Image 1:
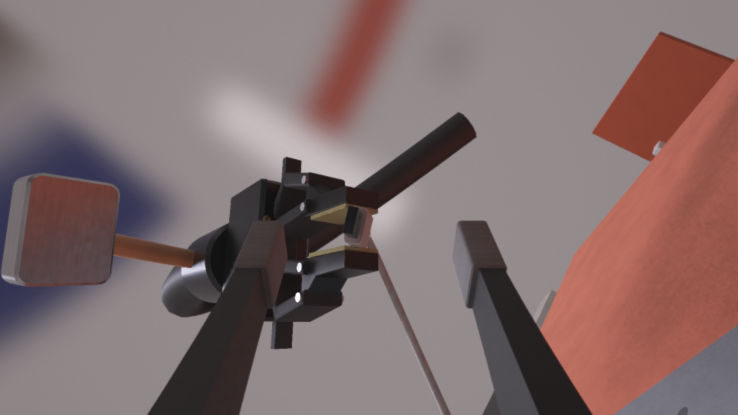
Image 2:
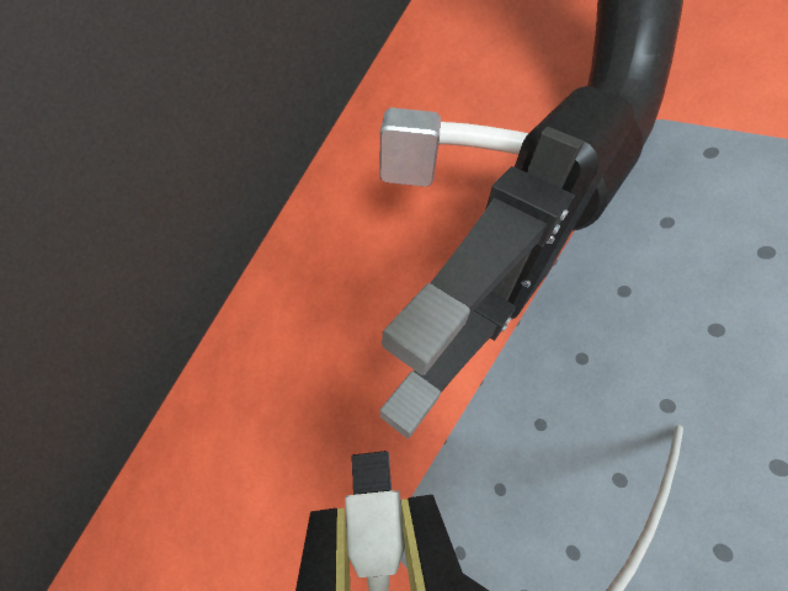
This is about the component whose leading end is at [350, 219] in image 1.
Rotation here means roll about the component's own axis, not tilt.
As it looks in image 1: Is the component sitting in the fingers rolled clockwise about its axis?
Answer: yes
